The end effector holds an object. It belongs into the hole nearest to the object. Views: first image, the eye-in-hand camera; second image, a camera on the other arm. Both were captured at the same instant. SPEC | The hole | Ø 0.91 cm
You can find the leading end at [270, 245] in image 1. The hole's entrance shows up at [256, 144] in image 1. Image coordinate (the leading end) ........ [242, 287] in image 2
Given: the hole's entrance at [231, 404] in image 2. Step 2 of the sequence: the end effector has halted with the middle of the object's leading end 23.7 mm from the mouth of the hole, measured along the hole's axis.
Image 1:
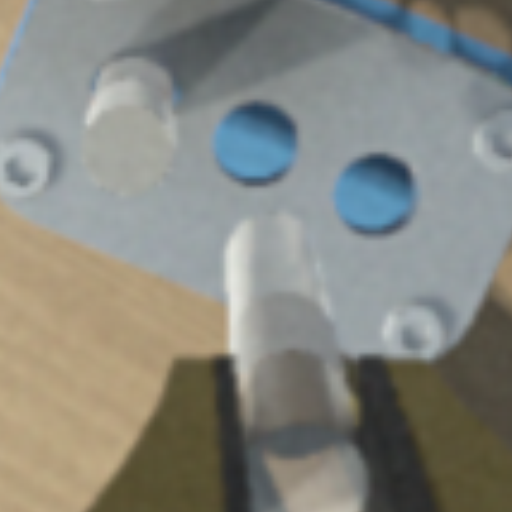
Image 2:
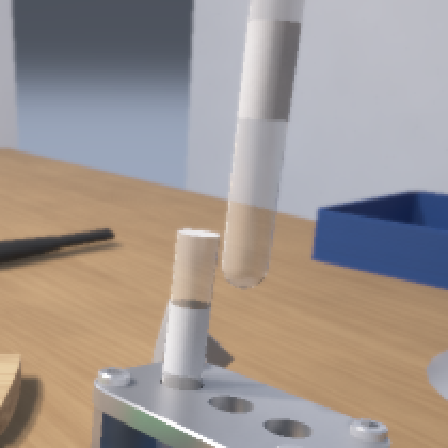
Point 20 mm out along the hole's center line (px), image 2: [246, 303]
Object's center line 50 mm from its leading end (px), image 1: [298, 451]
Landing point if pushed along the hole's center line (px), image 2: [225, 411]

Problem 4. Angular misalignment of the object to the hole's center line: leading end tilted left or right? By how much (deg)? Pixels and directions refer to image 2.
Right, 1°
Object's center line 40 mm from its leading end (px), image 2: [273, 34]

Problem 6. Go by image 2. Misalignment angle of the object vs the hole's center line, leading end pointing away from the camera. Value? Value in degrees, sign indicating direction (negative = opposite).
1
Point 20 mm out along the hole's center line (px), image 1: [265, 185]

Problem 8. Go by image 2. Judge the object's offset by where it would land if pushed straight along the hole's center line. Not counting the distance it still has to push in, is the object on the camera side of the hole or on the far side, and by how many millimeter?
On the camera side, 4.7 mm.

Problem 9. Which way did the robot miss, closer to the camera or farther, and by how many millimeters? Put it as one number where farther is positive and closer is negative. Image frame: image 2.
-4.7 mm
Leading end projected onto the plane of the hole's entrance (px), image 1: [258, 189]
